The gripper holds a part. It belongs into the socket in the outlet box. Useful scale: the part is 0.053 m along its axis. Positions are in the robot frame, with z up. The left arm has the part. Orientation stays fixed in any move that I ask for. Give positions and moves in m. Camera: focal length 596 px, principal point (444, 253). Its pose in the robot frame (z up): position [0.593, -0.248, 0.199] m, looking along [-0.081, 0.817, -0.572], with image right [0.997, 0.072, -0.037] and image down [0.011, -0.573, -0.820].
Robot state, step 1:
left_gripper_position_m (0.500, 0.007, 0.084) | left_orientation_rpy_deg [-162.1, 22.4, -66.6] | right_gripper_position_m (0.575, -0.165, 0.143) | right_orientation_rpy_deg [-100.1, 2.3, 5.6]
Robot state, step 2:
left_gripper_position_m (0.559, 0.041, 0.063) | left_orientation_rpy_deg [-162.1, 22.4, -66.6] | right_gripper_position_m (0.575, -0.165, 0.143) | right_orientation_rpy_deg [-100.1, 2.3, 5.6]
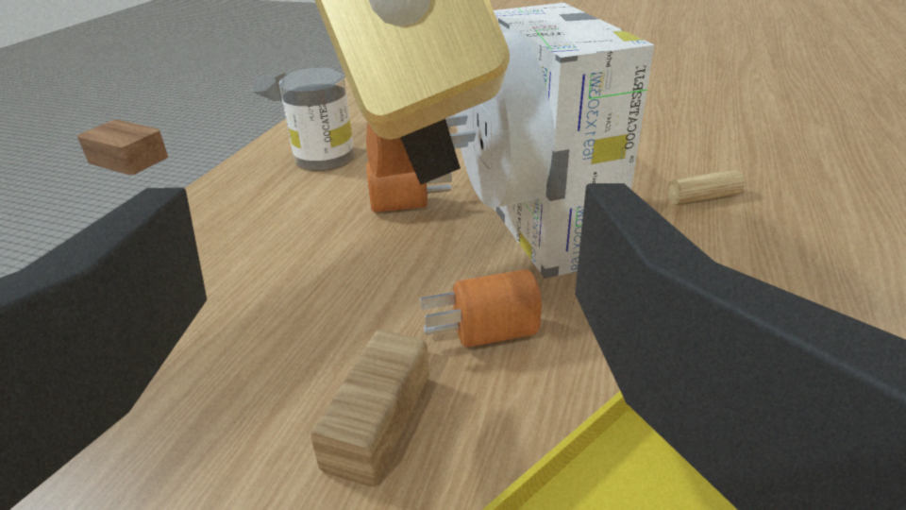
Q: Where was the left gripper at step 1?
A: (0.500, 0.007, 0.084)
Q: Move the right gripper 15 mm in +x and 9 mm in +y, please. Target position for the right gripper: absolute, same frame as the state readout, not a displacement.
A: (0.590, -0.156, 0.143)
